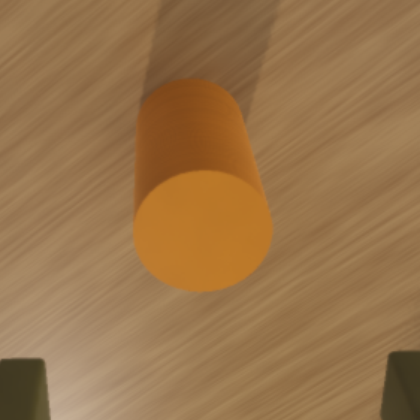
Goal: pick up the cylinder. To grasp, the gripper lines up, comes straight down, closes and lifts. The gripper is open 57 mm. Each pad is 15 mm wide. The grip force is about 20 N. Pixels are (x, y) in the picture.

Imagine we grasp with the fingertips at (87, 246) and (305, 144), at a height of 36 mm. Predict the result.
It's held firmly, and lifts cleanly.
